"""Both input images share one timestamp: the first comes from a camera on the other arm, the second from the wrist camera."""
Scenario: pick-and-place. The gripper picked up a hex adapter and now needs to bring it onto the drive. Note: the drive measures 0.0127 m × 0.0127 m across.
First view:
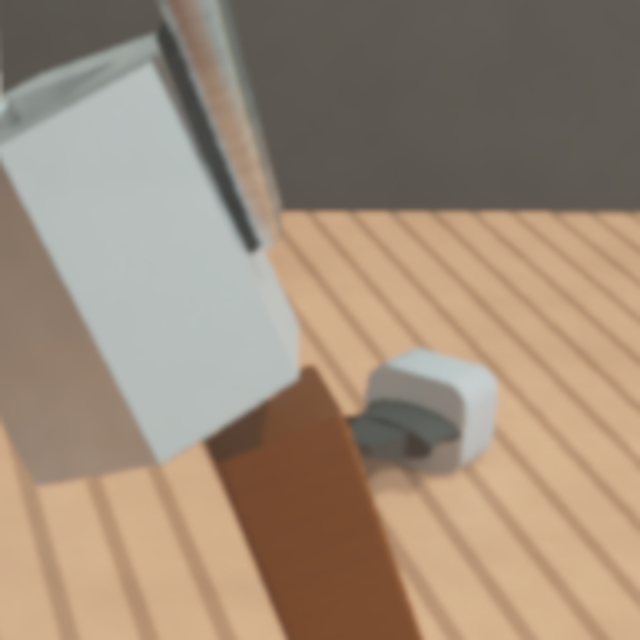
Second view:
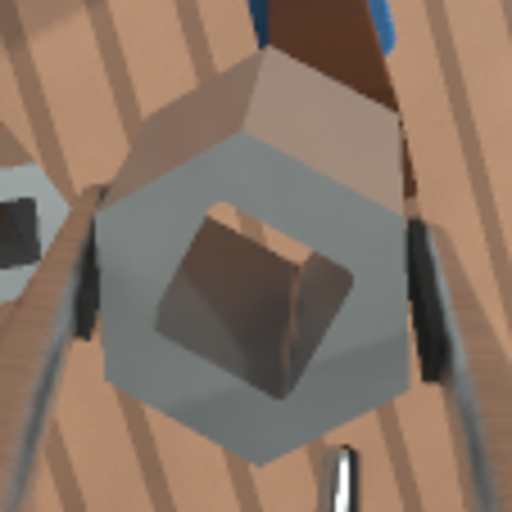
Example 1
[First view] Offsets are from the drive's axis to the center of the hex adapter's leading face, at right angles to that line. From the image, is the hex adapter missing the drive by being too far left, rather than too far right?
Yes
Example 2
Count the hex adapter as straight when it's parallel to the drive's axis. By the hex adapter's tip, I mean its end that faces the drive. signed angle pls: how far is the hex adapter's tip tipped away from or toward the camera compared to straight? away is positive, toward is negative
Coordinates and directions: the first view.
-6.3°
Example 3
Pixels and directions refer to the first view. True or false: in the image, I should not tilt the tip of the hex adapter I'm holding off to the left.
False
